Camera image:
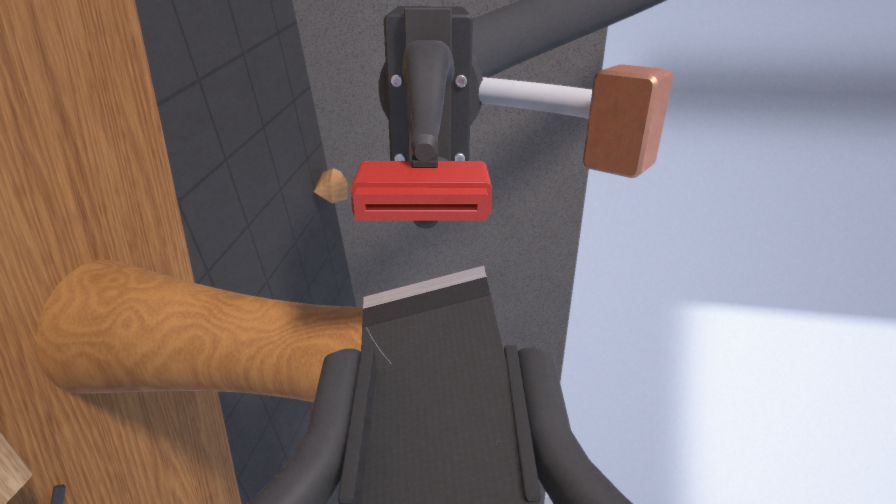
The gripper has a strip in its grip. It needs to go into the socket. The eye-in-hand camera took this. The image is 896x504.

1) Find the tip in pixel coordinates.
(423, 282)

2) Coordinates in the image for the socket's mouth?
(421, 207)

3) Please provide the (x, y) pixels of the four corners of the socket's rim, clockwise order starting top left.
(364, 204), (476, 204), (476, 210), (365, 210)

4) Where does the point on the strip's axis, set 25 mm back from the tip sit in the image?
(430, 364)

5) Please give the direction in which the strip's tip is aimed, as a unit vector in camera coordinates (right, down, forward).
[-0.09, -0.60, 0.79]

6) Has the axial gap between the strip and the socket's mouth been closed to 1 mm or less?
No

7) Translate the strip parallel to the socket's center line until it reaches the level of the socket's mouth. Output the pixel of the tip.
(425, 232)

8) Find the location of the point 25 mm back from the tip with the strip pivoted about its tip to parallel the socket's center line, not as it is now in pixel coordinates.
(419, 350)

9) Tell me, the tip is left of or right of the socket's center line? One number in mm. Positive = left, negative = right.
-2

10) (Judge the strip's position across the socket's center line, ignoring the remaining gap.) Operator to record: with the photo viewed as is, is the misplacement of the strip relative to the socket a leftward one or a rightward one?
Rightward

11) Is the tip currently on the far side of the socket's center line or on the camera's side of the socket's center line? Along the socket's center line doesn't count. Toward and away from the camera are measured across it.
Far side

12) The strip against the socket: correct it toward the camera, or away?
toward the camera

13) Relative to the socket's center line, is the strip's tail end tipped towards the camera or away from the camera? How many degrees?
8.7° away

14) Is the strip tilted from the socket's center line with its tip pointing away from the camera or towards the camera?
Towards

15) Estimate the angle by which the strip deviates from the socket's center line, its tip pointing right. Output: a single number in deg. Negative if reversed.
-5.2

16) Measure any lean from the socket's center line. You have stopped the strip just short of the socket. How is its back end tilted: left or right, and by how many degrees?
Right, 5.2°

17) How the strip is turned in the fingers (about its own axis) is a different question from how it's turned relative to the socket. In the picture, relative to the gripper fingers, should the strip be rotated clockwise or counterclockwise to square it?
It should be rotated clockwise.

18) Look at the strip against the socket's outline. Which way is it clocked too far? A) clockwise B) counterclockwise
B

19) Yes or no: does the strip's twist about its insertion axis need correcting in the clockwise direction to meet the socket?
Yes
